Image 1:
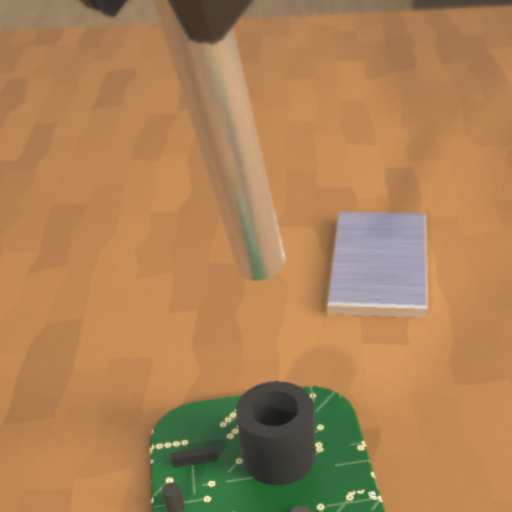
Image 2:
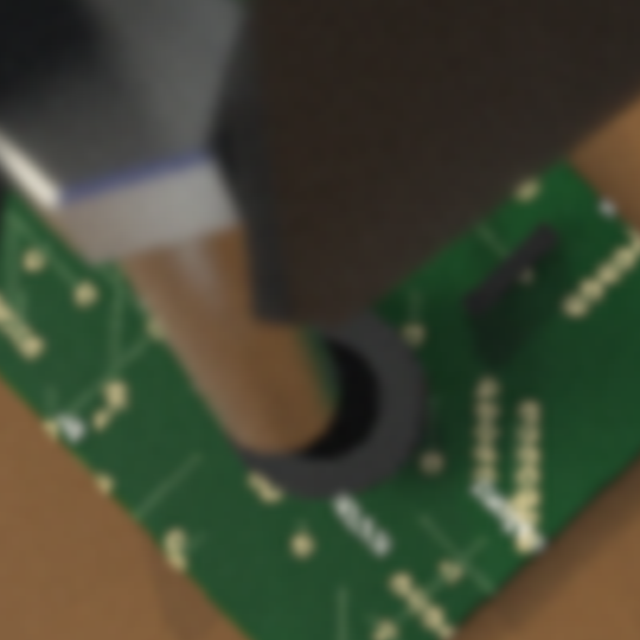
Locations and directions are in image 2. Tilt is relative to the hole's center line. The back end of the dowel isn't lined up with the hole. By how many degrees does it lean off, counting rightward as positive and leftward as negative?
-1.6°
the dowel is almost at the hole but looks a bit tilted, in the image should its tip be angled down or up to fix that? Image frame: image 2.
its tip should be angled up.
